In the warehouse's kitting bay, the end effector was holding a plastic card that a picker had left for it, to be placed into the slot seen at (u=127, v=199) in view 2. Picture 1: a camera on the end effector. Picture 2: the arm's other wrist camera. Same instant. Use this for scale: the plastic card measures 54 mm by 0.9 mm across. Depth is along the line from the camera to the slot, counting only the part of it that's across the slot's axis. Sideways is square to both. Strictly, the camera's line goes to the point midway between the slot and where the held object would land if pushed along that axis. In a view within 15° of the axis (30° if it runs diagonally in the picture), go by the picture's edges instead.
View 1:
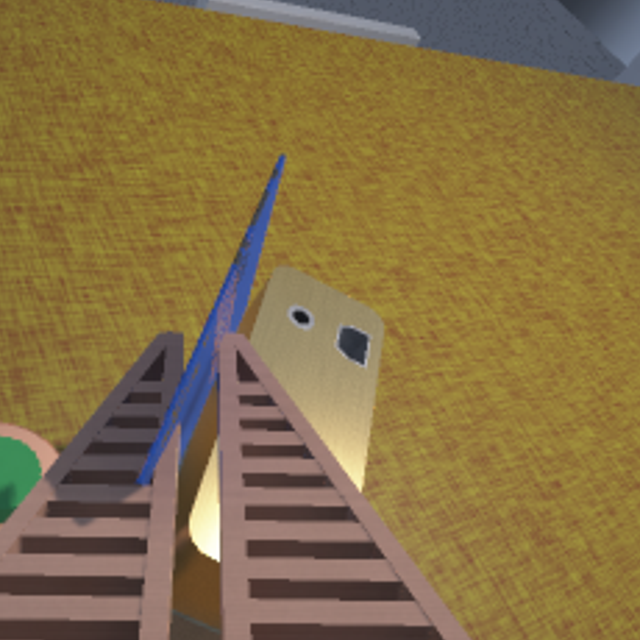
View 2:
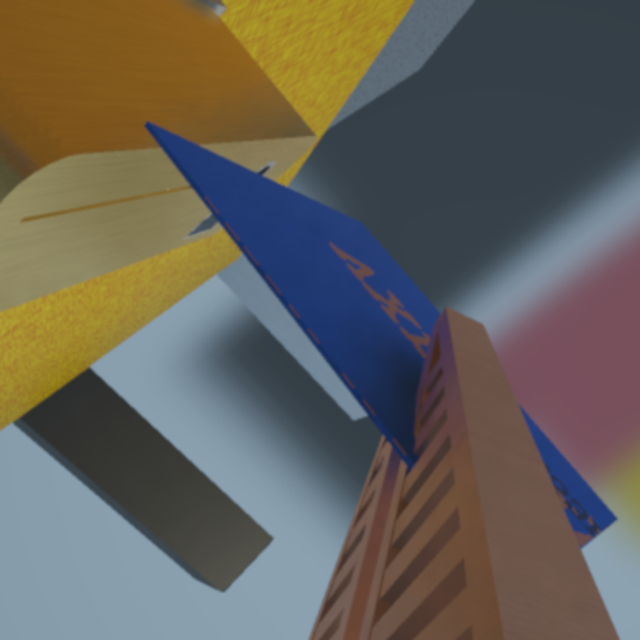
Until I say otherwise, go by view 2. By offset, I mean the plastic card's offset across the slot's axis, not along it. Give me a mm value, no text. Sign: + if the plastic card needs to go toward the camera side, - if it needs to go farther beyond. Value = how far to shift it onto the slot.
-10.6
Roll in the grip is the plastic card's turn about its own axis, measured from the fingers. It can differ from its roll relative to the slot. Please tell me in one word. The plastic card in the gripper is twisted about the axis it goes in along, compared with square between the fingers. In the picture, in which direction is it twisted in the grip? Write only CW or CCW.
CW
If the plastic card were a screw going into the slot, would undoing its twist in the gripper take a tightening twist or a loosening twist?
It would take a loosening twist of 22 degrees.
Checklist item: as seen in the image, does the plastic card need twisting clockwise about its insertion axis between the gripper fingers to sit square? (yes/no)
No
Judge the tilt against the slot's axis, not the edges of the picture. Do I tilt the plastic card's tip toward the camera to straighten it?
Yes.
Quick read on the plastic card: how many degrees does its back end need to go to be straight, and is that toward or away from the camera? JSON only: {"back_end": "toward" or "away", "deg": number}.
{"back_end": "away", "deg": 32}
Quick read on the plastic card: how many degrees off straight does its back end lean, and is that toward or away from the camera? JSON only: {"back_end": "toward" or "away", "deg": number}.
{"back_end": "toward", "deg": 32}
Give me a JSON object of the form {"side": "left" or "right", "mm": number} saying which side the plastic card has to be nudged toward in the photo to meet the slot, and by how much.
{"side": "left", "mm": 22.6}
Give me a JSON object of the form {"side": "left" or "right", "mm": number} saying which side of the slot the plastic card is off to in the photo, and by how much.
{"side": "right", "mm": 22.6}
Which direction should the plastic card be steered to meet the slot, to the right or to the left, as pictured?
It should be steered to the left.
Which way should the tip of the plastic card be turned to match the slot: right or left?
Left
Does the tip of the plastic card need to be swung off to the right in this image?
No.
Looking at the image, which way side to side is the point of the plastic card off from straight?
Right
